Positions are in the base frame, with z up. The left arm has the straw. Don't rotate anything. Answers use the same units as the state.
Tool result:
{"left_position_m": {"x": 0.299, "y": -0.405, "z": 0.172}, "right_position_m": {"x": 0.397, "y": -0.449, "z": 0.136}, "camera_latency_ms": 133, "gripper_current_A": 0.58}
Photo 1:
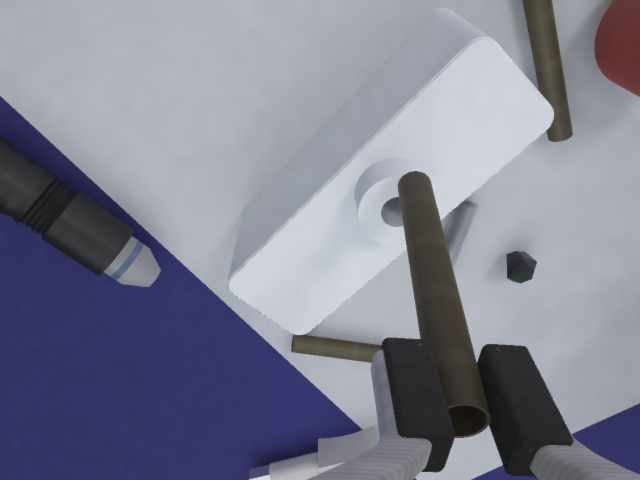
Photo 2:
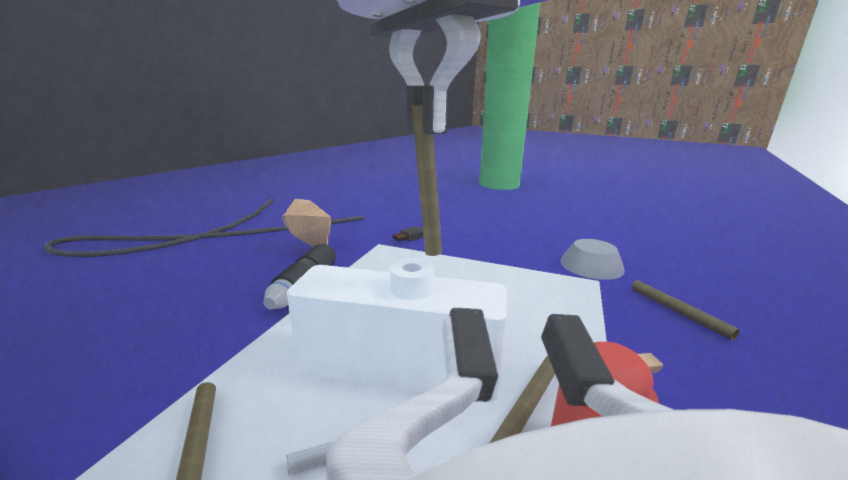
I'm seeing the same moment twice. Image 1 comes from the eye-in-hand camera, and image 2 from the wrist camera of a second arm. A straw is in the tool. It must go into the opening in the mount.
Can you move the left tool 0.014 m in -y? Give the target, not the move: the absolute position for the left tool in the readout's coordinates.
{"x": 0.299, "y": -0.419, "z": 0.172}
